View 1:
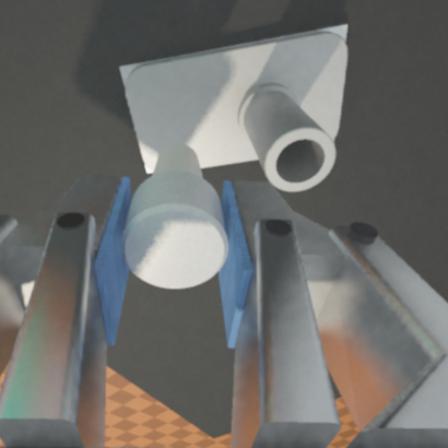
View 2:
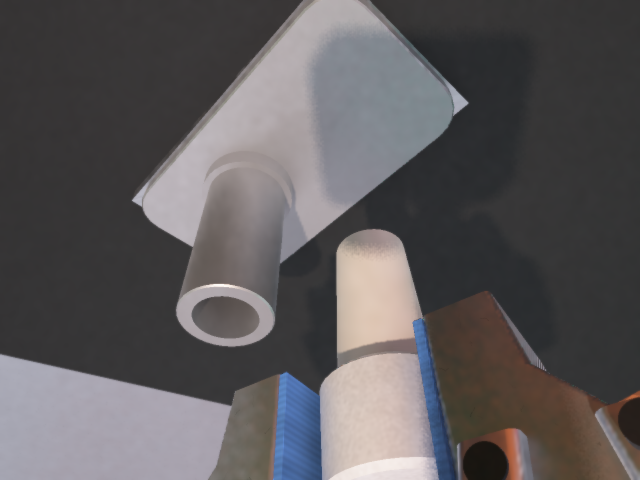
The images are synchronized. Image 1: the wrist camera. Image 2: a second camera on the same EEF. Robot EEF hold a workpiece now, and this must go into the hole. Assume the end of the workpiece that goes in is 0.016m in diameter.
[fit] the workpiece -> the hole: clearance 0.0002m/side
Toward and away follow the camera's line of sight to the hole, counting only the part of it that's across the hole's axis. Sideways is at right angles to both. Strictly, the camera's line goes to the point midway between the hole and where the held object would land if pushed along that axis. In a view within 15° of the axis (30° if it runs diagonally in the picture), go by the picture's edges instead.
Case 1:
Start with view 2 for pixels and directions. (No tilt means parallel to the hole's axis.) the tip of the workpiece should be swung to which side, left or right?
right
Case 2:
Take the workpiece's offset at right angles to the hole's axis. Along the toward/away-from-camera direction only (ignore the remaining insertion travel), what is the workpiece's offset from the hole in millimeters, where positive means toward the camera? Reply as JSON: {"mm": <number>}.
{"mm": 27.2}
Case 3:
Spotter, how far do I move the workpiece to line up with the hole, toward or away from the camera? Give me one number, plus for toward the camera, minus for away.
-27.2 mm
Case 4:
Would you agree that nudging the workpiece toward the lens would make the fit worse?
Yes
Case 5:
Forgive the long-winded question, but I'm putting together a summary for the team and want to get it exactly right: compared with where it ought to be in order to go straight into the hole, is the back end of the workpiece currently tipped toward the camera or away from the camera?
Away
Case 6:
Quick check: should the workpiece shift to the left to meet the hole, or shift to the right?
It should shift to the left.
